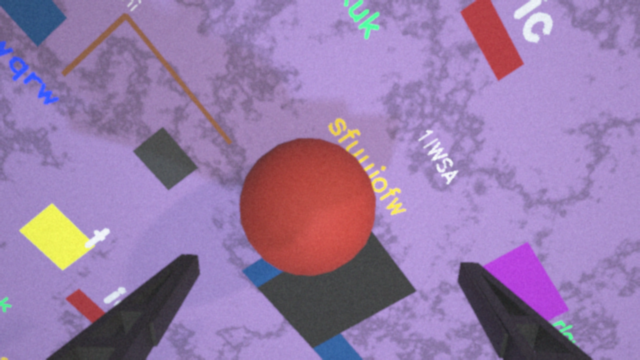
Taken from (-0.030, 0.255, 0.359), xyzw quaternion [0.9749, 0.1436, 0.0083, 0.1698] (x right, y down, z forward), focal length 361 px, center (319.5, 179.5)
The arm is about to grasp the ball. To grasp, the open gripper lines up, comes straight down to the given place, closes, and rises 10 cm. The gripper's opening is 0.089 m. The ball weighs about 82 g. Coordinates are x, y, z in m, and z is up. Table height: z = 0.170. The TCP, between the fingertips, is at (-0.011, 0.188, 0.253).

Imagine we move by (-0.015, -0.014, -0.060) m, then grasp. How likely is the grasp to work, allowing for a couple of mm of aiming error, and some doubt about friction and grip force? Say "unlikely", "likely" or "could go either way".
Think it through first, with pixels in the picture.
Open fingertips: (207, 214) and (381, 218)
Their height above the table: 0.023 m
Way in: clear.
The fingers overlap it by 0.040 m from their tips.
Width at the pads: 0.061 m
Once gripped, the pads press on it about 20° from head-on.
Weight: about 82 g
Center of mass: (308, 205), 0.010 m horizontally from the middle of where it's gripped
The pads can hold that.
Answer: likely

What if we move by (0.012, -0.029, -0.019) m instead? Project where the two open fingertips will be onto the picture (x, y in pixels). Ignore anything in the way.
(230, 302) and (441, 308)

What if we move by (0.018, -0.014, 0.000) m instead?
(242, 308) and (490, 316)

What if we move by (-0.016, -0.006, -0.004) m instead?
(158, 258) and (406, 265)
